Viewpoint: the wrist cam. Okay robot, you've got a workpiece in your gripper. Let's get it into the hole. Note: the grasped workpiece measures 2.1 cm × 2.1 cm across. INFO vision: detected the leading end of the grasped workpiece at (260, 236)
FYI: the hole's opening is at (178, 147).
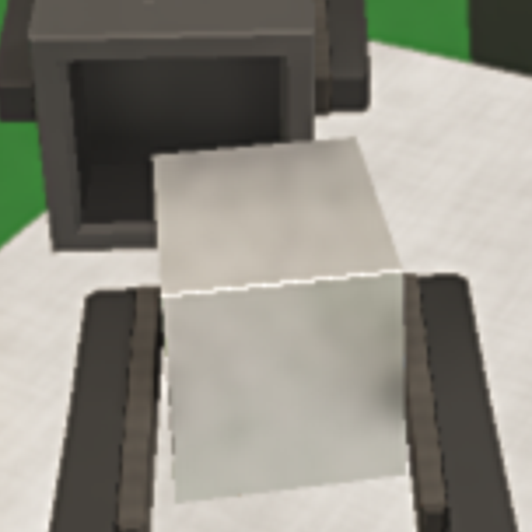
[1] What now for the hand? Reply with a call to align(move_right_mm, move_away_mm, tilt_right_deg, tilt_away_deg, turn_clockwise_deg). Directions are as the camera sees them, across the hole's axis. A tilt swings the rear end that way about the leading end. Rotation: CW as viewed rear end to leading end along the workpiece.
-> align(-9.0, -1.5, -4, 14, 1)

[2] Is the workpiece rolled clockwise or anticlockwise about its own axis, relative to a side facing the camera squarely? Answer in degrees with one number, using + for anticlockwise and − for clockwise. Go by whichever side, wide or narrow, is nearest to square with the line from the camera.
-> -7

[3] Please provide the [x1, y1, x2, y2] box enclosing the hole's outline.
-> [66, 61, 282, 229]

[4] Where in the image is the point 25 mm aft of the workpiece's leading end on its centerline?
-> (285, 373)

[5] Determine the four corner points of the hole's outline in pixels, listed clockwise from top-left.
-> (66, 66), (280, 61), (282, 222), (82, 229)

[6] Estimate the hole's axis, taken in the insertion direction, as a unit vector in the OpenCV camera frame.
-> [-0.06, -0.49, 0.87]

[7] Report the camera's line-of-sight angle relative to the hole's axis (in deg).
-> 39°

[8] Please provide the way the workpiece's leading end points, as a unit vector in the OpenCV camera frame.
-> [-0.15, -0.27, 0.95]

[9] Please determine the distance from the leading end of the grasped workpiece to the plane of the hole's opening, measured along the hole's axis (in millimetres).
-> 12.6 mm

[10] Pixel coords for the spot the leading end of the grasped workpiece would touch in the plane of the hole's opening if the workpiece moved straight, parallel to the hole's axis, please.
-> (259, 159)
